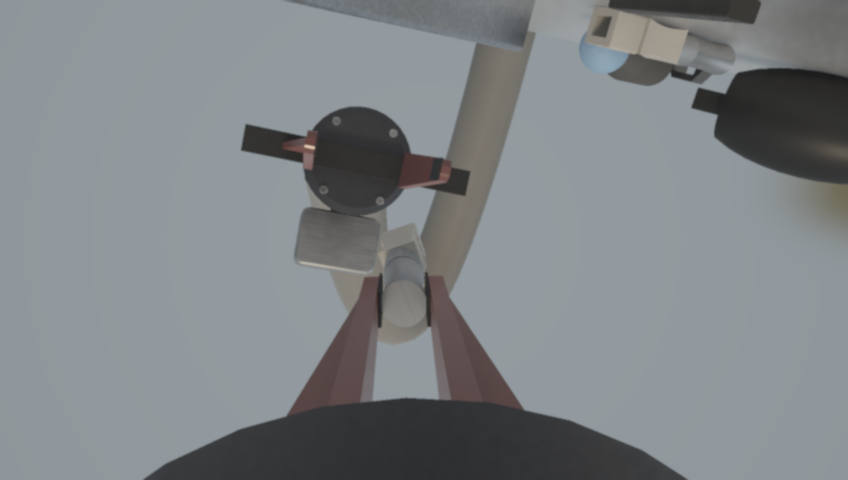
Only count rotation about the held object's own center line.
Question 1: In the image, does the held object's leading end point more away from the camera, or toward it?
Away
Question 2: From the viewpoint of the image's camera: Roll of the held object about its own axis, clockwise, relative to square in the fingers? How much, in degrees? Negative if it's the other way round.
-18
